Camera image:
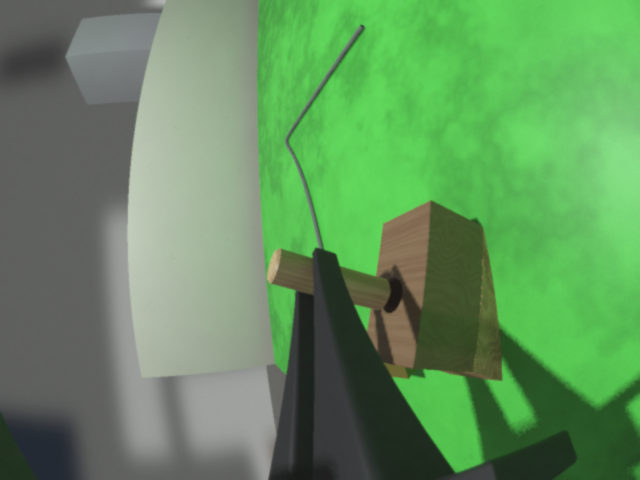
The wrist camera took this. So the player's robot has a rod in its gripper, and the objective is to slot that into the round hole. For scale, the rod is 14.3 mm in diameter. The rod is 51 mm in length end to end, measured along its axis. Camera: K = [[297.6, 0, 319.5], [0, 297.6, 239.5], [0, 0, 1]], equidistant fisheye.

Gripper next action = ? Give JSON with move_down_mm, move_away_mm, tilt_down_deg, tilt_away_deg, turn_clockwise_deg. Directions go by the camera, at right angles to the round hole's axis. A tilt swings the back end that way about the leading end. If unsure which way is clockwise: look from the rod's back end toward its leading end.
{"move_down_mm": -0.5, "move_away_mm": 0.5, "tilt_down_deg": 0, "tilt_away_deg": 0, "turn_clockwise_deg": 0}
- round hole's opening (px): (390, 295)
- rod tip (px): (382, 294)
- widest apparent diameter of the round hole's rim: 35 px
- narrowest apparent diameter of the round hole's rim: 19 px
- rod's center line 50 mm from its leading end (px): (274, 265)
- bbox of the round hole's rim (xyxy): [380, 278, 401, 312]
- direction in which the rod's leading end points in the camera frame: [0.91, 0.29, 0.30]
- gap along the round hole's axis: 5 mm
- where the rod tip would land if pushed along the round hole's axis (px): (390, 296)
